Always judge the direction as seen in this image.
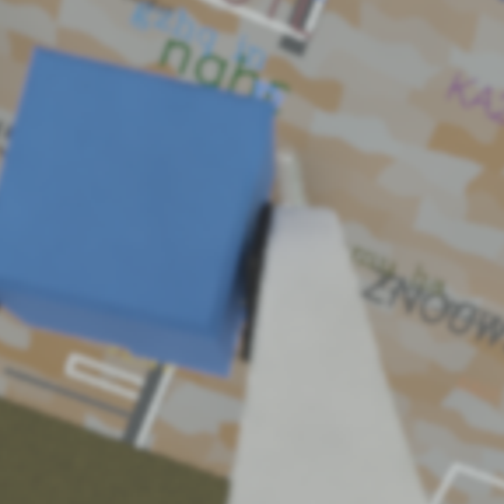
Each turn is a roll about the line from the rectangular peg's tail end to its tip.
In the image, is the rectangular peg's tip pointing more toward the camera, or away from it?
Away
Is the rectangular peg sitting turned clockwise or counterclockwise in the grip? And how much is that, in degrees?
8 degrees clockwise
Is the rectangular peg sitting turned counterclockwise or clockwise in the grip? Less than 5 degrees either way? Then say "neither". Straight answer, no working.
Clockwise
